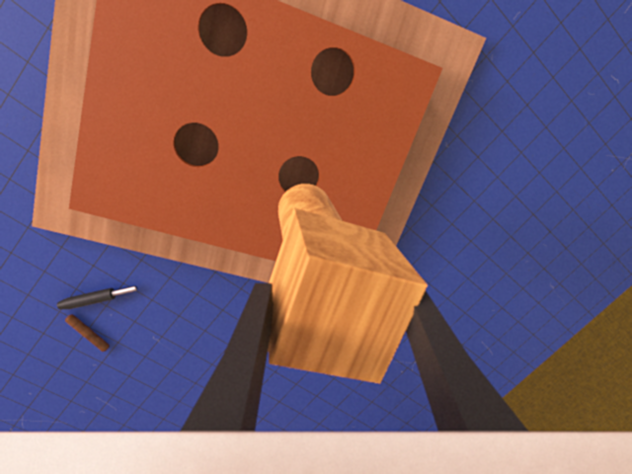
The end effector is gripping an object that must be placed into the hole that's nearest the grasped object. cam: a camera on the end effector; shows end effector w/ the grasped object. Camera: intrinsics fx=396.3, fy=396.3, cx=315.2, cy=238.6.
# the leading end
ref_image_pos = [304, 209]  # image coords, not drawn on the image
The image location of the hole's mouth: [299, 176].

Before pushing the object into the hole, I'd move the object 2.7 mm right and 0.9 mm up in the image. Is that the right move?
Yes. It's already straight, so go ahead.
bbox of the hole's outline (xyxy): [278, 156, 319, 196]
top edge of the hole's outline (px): [298, 156]
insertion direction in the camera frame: [-0.12, -0.37, 0.92]
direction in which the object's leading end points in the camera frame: [-0.14, -0.38, 0.92]

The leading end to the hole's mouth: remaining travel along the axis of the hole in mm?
Can't tell exactly when looking along the axis: about 45 to 71 mm. A side view would settle it.
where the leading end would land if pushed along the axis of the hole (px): [294, 178]
